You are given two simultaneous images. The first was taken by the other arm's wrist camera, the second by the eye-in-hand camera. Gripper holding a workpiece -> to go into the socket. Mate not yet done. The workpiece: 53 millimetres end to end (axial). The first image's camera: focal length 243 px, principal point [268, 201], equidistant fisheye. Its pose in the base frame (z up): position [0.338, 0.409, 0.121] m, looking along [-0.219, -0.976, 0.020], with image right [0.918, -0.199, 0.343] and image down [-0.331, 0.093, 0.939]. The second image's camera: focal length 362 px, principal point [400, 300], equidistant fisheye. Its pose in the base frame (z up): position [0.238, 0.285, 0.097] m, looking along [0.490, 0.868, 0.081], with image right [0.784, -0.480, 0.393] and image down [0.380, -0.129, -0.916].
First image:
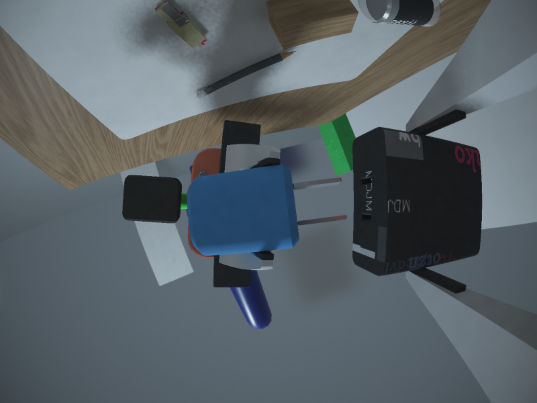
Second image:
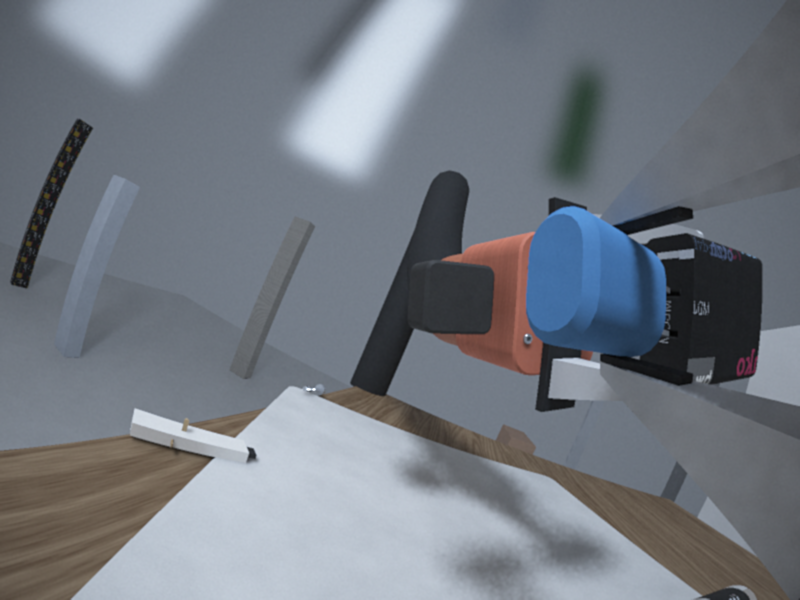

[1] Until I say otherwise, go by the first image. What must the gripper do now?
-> Swing the workpiece's back end 7.3° toward the top of the picture and 14.7° toward the viewer, pivoting on its tip. Twist it 6.4° clockwise, as seen from its back end. Shift the workpiece 2.3 mm toward the viewer. Then guide it straight in.
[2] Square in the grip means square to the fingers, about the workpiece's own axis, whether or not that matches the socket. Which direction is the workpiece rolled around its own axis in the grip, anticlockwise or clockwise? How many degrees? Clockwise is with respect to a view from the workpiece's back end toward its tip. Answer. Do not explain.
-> anticlockwise, 4.2°
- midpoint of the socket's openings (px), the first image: [365, 199]
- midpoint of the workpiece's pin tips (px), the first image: [342, 199]
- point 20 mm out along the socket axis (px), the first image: [312, 199]
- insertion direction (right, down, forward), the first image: [0.99, 0.00, 0.15]
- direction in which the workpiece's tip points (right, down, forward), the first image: [0.99, -0.12, -0.11]
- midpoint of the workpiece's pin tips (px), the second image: [661, 312]
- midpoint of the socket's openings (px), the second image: [671, 313]
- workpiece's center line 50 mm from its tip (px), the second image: [562, 274]
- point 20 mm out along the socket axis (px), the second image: [630, 310]
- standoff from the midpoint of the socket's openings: 8.1 mm
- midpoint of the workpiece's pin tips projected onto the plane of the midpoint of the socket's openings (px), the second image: [676, 313]
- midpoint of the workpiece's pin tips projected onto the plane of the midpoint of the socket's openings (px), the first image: [362, 199]
